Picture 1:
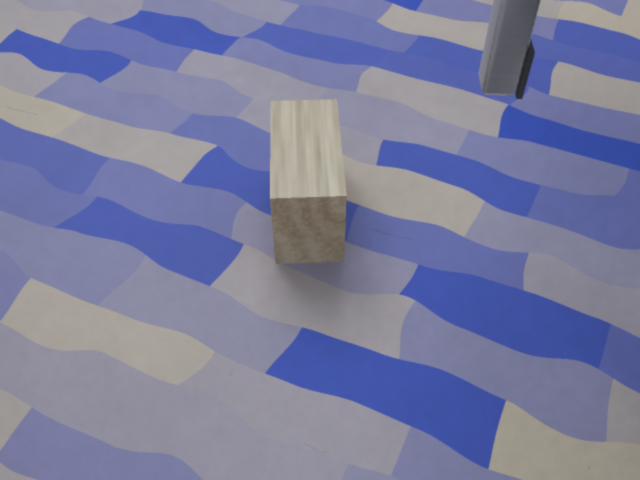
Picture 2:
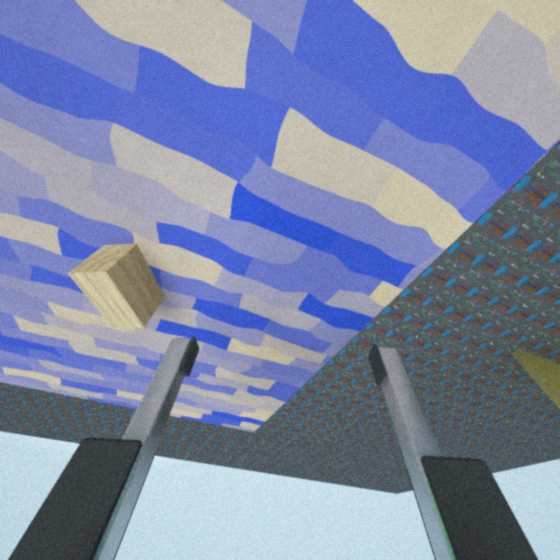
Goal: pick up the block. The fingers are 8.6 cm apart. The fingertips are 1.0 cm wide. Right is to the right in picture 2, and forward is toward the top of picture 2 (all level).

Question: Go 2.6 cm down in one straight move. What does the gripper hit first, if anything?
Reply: Nothing
